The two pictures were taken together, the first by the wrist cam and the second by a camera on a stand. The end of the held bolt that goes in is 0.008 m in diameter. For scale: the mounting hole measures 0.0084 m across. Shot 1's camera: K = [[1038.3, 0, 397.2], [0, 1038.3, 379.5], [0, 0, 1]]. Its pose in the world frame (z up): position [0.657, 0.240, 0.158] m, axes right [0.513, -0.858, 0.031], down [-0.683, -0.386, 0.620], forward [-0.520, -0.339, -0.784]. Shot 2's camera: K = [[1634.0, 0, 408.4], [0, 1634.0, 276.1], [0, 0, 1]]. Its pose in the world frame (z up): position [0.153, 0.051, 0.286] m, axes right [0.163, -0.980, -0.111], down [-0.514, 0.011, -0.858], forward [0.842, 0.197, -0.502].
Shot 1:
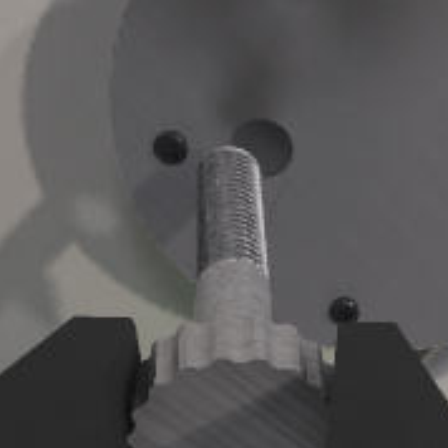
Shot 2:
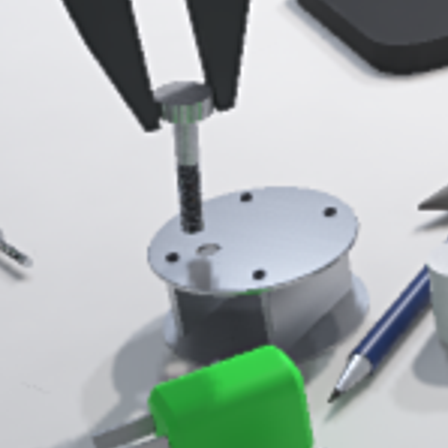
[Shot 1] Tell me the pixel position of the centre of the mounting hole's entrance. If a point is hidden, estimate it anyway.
(261, 148)

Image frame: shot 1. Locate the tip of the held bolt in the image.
(229, 173)

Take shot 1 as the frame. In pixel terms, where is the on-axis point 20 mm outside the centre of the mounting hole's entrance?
(249, 225)

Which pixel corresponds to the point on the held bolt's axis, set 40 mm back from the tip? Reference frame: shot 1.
(235, 381)

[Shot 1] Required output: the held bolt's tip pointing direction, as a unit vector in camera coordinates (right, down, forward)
[-0.14, -0.65, 0.75]

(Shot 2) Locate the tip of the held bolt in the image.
(192, 228)

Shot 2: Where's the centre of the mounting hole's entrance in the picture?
(207, 250)

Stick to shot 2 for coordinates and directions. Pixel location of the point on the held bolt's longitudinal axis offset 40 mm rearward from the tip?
(184, 116)

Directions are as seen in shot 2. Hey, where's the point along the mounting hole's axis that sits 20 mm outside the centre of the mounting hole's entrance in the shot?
(197, 196)

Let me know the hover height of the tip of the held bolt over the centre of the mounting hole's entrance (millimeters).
8.6 mm

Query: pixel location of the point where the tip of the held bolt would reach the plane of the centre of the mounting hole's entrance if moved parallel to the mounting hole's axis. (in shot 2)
(197, 251)

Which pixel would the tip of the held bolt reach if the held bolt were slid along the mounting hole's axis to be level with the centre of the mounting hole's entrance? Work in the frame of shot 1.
(235, 142)

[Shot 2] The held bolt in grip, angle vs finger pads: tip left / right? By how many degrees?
left, 8.1°

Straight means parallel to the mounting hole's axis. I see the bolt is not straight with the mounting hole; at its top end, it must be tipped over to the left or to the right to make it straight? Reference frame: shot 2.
It must be tipped to the left.

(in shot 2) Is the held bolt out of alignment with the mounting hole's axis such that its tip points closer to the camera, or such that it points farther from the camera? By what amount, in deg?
farther, 1.5°

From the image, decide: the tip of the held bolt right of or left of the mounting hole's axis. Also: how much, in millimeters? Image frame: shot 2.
left, 3.4 mm

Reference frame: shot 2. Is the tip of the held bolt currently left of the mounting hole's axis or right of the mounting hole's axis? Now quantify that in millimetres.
left, 3.4 mm
